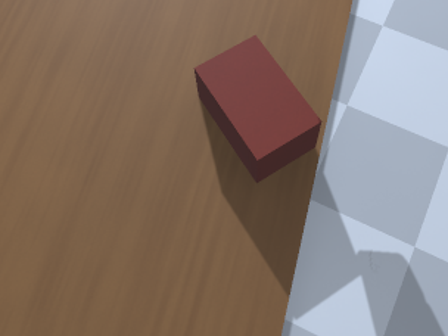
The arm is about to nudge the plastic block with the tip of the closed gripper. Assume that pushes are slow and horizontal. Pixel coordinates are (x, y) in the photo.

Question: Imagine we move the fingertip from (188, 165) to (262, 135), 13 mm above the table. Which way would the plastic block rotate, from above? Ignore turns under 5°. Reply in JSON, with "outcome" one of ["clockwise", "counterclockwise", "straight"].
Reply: {"outcome": "counterclockwise"}
